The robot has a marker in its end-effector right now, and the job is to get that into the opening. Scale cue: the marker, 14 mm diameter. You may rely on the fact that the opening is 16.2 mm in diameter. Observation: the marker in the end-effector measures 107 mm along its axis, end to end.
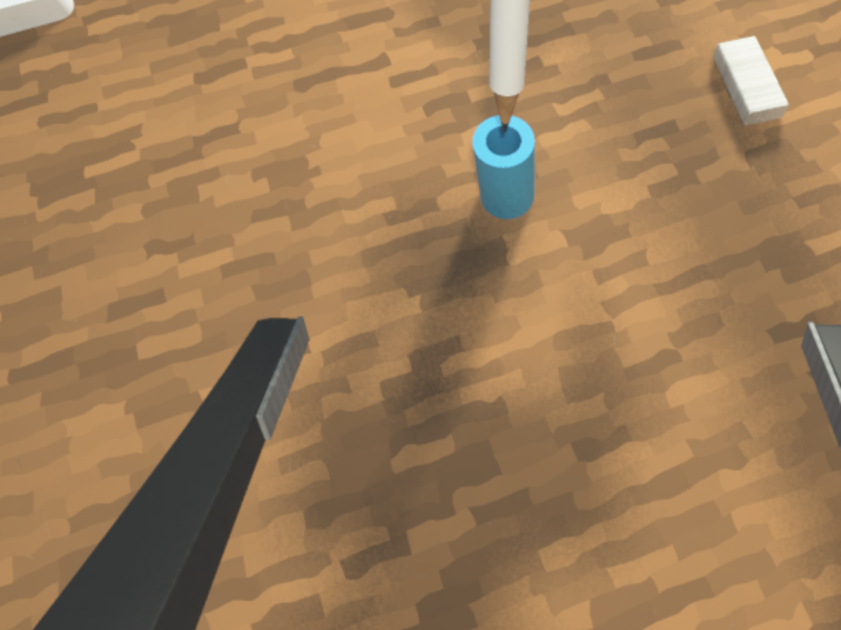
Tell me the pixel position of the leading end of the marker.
(504, 131)
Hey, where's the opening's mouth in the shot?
(503, 140)
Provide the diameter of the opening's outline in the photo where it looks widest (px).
36 px
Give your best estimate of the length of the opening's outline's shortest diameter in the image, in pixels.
30 px
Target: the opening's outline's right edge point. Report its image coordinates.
(521, 139)
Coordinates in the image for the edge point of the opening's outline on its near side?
(504, 156)
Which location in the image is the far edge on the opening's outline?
(502, 125)
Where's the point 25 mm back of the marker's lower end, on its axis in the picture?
(506, 88)
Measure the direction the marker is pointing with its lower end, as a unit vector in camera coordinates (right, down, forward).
[-0.06, 0.59, 0.81]
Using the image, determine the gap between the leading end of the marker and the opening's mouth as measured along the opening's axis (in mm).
10.6 mm
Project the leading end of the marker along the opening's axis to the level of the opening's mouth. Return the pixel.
(505, 144)
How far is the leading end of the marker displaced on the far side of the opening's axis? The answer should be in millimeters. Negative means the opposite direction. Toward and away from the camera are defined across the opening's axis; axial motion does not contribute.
-2.0
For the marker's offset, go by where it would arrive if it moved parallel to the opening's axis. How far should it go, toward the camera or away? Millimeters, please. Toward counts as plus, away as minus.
-2.0 mm
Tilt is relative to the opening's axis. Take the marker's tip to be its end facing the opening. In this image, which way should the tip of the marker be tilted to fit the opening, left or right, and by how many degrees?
Right, 4 degrees
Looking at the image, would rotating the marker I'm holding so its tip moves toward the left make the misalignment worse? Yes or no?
Yes
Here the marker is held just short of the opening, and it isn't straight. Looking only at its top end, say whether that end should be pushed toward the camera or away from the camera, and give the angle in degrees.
Toward the camera, 10°
